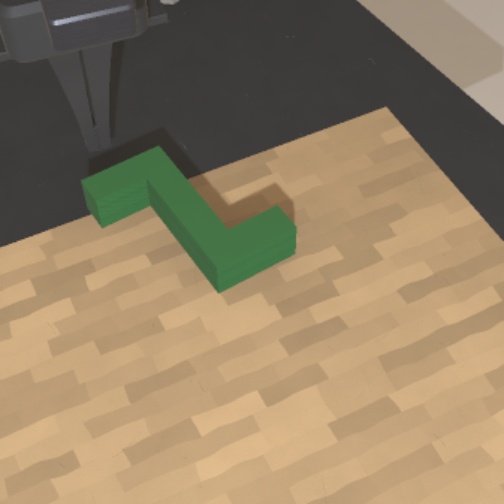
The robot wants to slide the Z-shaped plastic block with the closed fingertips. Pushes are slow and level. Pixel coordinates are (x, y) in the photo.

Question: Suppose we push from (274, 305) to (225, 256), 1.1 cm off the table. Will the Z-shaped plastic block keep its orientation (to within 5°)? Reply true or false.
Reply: true
